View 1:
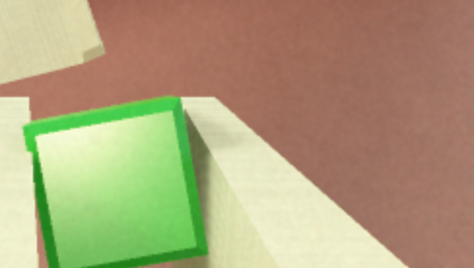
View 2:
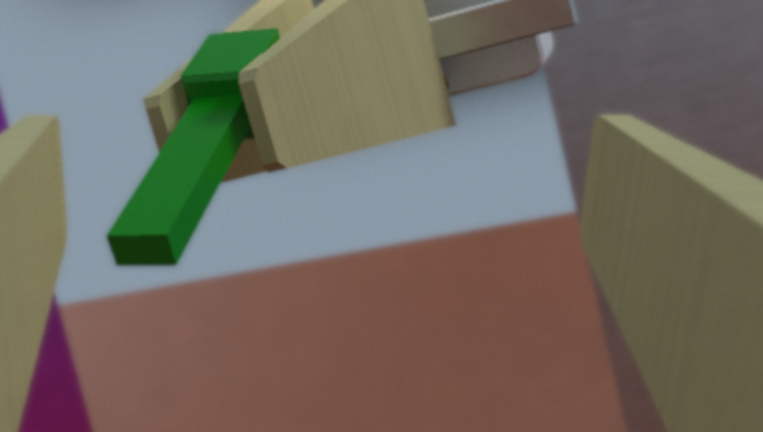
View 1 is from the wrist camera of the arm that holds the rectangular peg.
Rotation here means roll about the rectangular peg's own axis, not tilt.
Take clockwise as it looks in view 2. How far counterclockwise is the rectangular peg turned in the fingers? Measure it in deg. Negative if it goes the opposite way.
-10.5
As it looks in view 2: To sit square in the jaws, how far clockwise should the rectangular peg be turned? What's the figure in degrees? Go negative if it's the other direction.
-10.5
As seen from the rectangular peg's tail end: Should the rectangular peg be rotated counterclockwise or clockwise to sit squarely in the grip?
Clockwise
